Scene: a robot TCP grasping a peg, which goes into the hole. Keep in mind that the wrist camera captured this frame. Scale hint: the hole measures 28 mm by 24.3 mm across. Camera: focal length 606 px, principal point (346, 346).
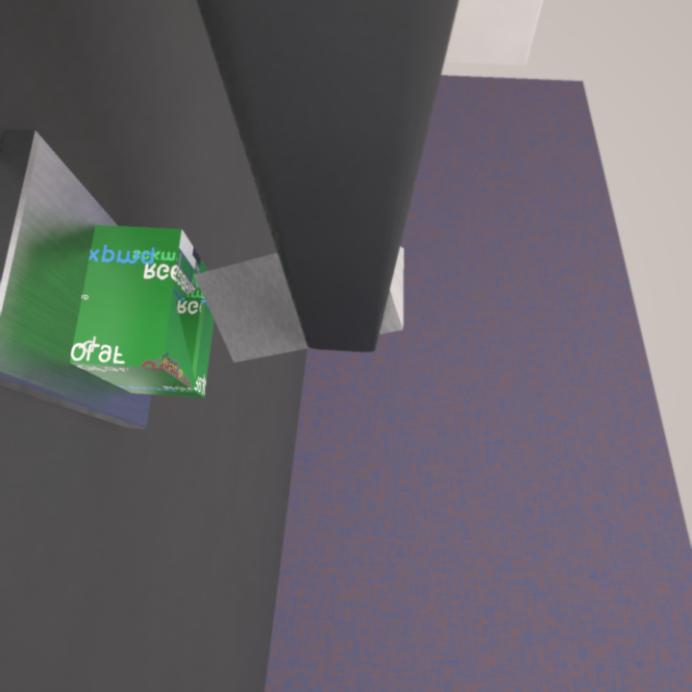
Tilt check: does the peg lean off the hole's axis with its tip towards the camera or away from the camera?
away
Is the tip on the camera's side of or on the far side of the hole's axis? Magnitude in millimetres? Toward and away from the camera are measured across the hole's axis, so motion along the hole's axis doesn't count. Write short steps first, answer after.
Tip at (226, 308), hole at (193, 321)
Gap along the axis ≈ 12.8 mm
Pushed straight in, it lands at (179, 305)
Its miss has a component of 15.1 px towards the camera
Scale that way ≈ 1.08 px/mm
Offset = 15.1 / 1.08 = 14.0 mm
=> 14.0 mm to the camera's side
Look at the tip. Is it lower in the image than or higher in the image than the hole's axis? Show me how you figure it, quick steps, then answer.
Tip at (226, 308), hole at (193, 321)
Gap along the axis ≈ 12.8 mm
Pushed straight in, it lands at (179, 305)
Its miss has a component of 14.7 px up in the image
Scale that way ≈ 3.56 px/mm
Offset = 14.7 / 3.56 = 4.1 mm
=> higher
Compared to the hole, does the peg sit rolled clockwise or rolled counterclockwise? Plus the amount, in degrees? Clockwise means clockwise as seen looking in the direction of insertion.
18 deg clockwise
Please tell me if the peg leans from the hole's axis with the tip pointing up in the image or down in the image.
down
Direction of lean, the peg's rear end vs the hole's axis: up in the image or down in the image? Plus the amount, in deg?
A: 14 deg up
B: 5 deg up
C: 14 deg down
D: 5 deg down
A
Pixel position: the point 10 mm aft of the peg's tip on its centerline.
(258, 300)
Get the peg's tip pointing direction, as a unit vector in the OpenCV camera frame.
[-0.91, 0.17, 0.37]
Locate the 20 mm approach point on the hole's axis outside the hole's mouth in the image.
(261, 325)
